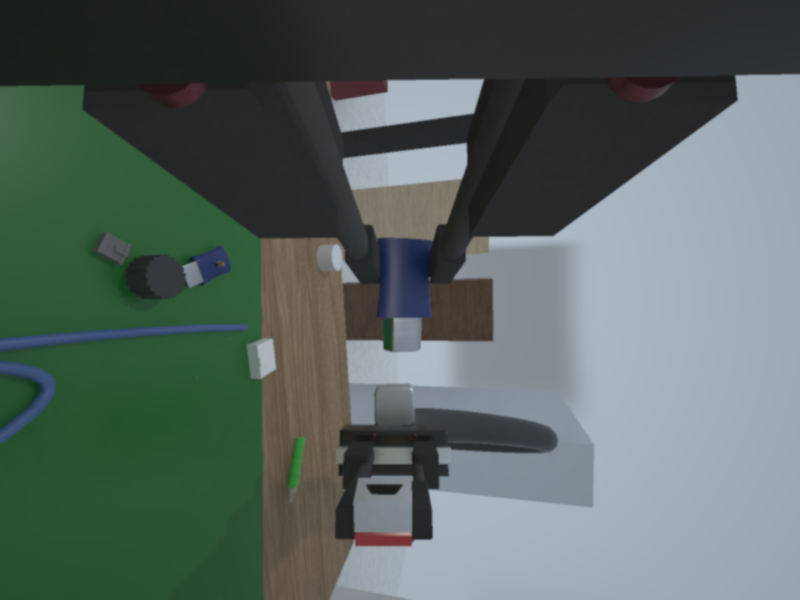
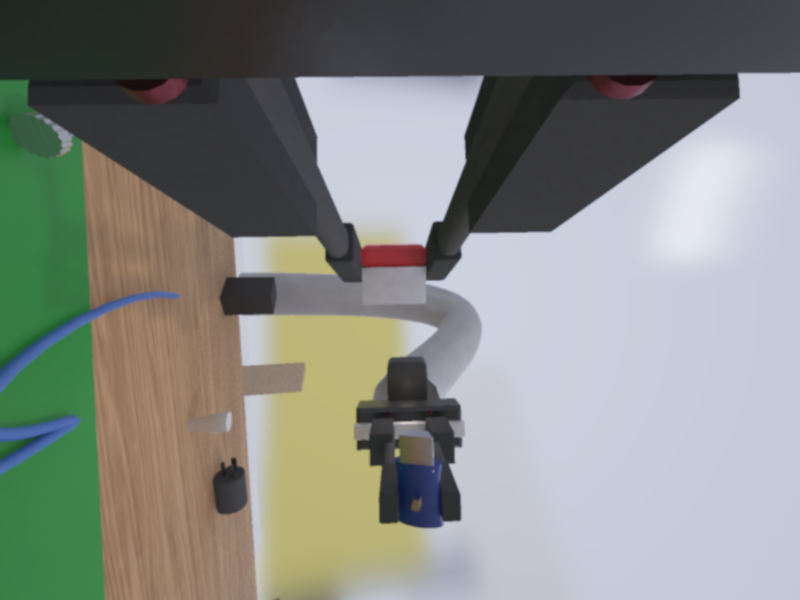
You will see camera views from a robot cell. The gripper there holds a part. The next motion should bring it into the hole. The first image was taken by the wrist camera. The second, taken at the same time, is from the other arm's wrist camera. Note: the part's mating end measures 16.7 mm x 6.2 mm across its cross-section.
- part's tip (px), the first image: x=403, y=350
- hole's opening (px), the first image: x=383, y=489
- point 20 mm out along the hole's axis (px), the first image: x=383, y=449
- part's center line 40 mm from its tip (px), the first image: x=405, y=255
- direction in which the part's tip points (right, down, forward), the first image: [-0.02, 1.00, 0.04]
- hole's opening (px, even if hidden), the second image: x=394, y=300
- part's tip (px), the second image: x=416, y=433
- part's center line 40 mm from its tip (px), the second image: x=419, y=509
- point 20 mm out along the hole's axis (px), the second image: x=395, y=344
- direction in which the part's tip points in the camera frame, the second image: [-0.04, -0.99, -0.11]
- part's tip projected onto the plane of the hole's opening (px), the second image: x=415, y=298
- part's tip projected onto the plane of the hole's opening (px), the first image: x=404, y=494
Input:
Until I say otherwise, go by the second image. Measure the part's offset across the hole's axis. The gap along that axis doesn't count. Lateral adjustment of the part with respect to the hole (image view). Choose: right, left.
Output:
Left
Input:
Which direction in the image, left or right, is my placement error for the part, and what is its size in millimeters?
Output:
Right, 9.3 mm
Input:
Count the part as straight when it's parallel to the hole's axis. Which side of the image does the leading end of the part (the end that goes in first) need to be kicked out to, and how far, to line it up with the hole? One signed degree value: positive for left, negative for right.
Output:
-2°
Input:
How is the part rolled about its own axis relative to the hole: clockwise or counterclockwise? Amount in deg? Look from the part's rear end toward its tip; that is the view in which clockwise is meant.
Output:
counterclockwise, 14°
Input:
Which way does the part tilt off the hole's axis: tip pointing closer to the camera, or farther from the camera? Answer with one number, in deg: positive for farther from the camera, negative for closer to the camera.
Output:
6
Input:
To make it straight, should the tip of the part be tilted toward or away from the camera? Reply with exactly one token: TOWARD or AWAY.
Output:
TOWARD
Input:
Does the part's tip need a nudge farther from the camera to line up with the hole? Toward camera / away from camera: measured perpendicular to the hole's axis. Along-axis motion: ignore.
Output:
no
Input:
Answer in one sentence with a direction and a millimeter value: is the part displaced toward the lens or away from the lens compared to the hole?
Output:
It is displaced 3.7 mm away from the lens.
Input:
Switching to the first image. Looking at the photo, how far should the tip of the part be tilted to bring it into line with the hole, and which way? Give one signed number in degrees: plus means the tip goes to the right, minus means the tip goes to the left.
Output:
2°
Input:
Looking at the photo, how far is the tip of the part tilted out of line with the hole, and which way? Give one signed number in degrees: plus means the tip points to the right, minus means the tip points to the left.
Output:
-2°
